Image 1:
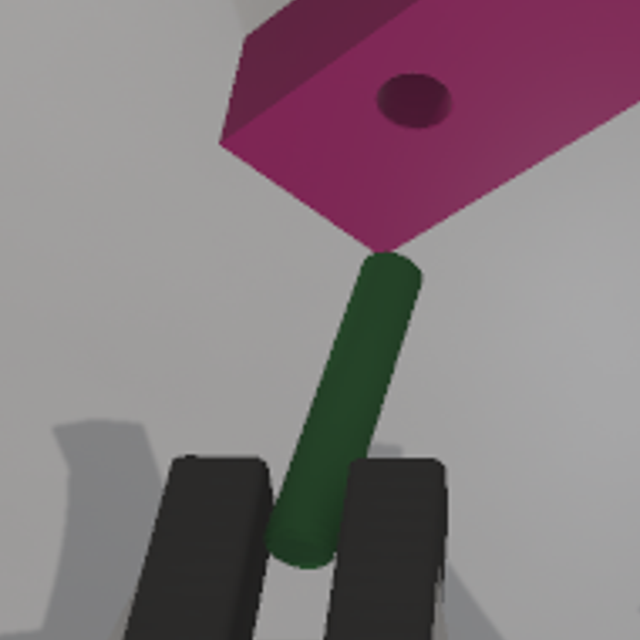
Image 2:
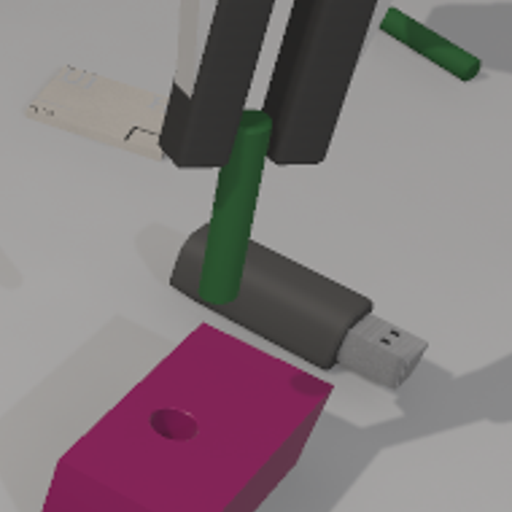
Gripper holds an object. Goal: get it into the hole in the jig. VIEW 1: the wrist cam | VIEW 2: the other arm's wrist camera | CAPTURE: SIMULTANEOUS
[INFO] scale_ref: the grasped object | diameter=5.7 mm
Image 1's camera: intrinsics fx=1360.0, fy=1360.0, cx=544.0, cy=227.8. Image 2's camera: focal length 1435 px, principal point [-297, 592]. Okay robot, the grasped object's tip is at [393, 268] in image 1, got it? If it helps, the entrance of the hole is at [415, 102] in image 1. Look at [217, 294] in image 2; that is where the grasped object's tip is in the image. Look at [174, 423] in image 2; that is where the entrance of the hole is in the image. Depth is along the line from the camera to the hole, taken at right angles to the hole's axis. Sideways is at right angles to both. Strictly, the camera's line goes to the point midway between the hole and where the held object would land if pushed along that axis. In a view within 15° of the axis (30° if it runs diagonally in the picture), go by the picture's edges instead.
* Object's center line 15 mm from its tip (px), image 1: [347, 403]
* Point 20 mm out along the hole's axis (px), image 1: [399, 248]
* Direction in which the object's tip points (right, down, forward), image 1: [0.18, -0.73, 0.66]
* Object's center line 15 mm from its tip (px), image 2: [233, 208]
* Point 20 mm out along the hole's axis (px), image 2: [214, 322]
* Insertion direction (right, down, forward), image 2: [-0.05, 0.66, 0.75]
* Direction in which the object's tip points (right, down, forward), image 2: [0.12, 0.64, 0.76]
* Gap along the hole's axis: 23.9 mm
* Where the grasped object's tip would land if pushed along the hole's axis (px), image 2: [170, 416]
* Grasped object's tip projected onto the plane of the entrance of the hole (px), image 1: [413, 90]

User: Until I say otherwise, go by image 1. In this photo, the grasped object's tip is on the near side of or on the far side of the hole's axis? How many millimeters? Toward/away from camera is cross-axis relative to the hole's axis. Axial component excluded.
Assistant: 1.6 mm to the near side

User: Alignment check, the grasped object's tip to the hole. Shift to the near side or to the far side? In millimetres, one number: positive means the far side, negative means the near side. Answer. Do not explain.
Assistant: 1.6

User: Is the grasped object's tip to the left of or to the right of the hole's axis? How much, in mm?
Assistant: 0.3 mm left

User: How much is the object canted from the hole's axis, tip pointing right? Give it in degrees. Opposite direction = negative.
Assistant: 10
